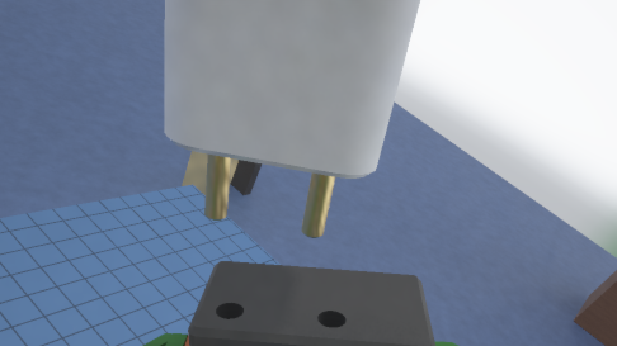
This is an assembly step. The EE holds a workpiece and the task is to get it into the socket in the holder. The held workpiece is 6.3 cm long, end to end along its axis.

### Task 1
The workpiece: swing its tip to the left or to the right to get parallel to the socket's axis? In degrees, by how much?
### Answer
7° right
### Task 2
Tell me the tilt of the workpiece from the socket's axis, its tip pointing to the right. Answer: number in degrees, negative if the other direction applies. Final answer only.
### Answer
-7
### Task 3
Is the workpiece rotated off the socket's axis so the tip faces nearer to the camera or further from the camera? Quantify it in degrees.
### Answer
0°
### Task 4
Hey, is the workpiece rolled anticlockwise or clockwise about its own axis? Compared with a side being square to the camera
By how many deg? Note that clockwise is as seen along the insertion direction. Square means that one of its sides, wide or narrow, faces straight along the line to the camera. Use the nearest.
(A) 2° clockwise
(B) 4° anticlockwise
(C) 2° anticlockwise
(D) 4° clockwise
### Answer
D
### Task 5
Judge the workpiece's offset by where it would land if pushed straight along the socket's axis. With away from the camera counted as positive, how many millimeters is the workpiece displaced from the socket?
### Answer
14.1 mm
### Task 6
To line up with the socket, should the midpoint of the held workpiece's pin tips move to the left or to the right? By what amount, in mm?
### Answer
3.4 mm right
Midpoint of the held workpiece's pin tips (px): (263, 225)
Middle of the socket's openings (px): (280, 314)
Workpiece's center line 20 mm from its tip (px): (278, 119)
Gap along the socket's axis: 11.1 mm
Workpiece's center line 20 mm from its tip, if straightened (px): (264, 118)
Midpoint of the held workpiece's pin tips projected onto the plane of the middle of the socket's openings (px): (263, 274)
